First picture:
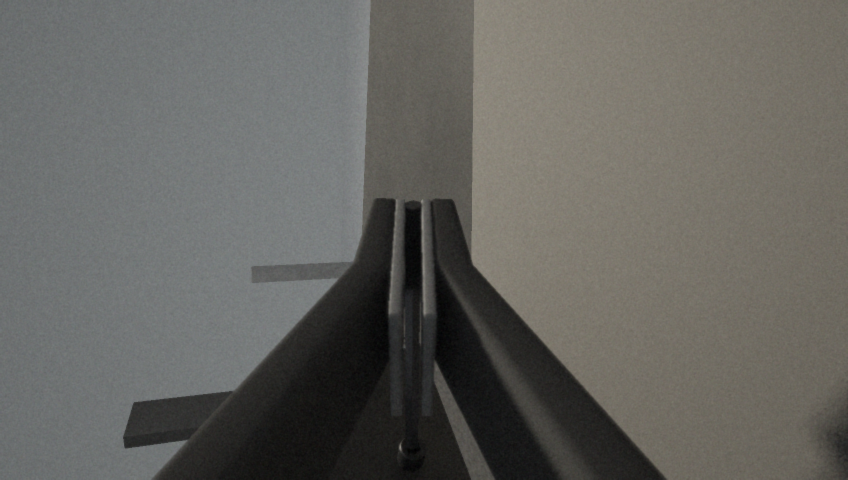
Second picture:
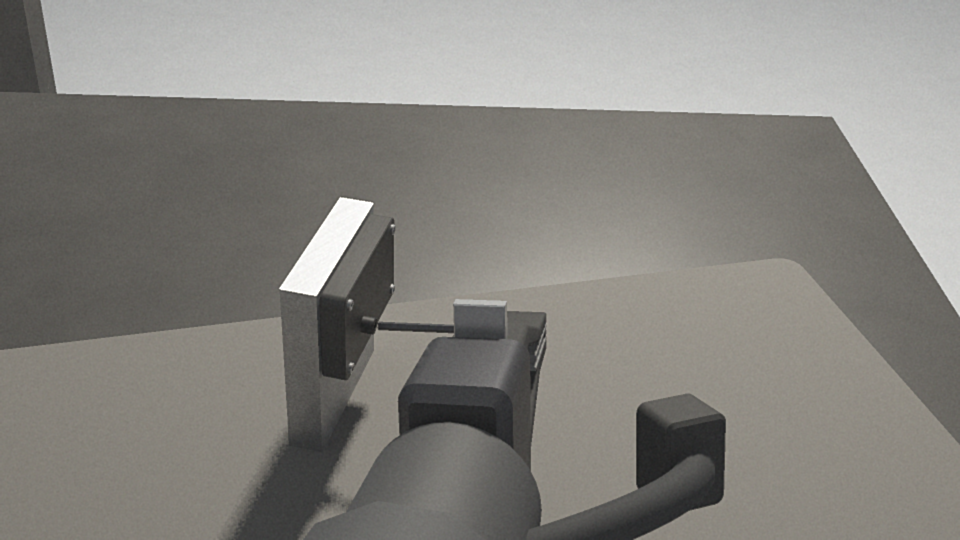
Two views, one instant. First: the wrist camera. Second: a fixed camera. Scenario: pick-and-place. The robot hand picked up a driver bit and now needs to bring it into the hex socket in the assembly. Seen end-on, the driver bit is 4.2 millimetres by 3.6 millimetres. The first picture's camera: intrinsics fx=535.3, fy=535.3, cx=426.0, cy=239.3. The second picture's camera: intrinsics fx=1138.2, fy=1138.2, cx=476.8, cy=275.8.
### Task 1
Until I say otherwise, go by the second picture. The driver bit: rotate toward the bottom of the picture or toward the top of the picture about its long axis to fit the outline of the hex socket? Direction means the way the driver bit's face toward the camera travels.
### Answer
down
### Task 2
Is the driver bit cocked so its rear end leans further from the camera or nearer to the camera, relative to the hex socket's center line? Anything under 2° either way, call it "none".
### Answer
none
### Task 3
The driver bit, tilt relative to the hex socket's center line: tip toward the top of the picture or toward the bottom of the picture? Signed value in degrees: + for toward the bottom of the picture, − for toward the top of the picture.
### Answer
7.8
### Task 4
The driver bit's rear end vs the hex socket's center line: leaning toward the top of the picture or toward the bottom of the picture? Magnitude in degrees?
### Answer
7.8° up
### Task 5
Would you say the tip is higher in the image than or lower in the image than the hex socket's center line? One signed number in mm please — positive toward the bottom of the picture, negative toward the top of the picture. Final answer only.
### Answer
-1
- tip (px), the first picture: [411, 444]
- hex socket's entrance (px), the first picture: [413, 447]
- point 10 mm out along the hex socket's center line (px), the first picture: [418, 425]
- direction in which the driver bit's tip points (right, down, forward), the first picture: [-0.02, 0.85, 0.52]
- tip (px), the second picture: [378, 325]
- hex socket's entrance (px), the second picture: [375, 326]
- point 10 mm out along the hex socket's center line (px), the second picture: [395, 330]
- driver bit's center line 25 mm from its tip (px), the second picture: [430, 328]
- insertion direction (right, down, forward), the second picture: [-0.97, -0.17, 0.16]
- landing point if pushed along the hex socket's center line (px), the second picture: [375, 325]
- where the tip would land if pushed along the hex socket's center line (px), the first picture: [410, 447]
